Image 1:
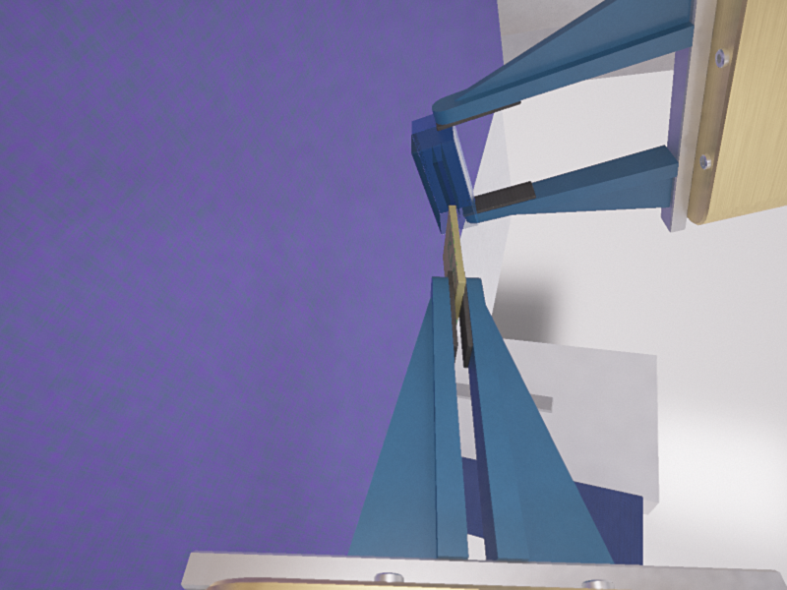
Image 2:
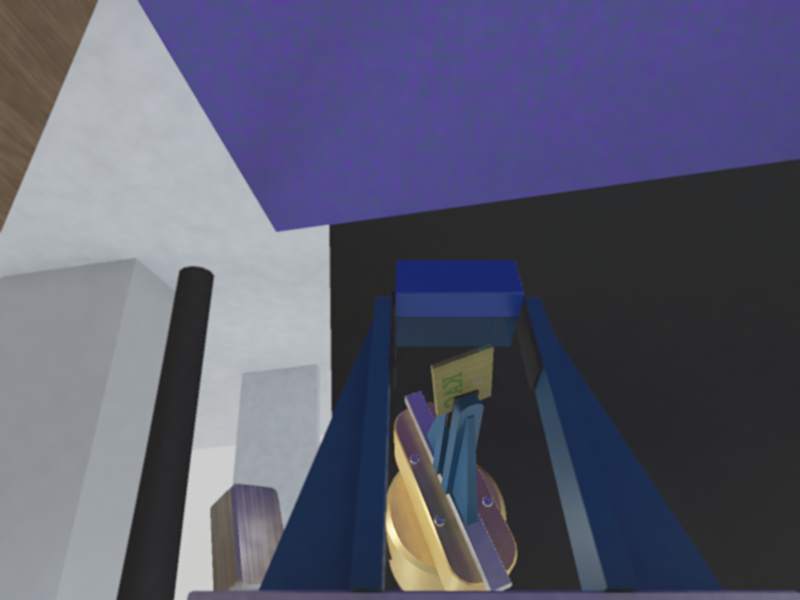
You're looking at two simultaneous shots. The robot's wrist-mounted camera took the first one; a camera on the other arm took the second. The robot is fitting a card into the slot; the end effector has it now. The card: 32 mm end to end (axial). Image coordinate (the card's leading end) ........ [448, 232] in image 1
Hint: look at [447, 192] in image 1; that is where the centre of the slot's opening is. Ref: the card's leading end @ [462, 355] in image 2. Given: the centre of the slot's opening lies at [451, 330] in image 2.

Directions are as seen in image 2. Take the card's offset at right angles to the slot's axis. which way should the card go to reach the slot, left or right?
left
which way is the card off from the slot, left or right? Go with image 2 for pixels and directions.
right
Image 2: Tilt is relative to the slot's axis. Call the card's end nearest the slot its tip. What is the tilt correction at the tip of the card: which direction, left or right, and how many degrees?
Right, 5.9°
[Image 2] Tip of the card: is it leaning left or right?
Left.
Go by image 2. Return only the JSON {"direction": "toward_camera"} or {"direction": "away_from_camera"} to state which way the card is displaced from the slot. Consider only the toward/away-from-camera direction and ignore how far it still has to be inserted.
{"direction": "away_from_camera"}
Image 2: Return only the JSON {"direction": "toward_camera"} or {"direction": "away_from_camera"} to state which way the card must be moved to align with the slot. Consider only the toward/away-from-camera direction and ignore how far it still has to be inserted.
{"direction": "toward_camera"}
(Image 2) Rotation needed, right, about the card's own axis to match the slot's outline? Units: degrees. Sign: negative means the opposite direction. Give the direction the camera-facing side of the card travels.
-20.4
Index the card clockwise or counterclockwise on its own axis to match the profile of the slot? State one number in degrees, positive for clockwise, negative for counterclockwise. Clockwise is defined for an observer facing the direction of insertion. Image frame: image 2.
-20.4
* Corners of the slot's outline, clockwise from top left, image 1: [432, 163], [442, 160], [460, 218], [451, 220]
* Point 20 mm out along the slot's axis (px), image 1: [450, 226]
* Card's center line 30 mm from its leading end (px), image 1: [456, 302]
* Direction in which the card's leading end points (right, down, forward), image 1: [-0.01, -0.80, 0.61]
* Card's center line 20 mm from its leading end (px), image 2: [463, 387]
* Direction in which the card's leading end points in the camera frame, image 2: [-0.10, -0.71, -0.70]
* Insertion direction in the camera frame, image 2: [0.00, -0.71, -0.70]
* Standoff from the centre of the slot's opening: 16 mm
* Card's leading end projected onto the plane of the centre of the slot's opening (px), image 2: [466, 326]
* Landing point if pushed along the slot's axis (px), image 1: [446, 205]
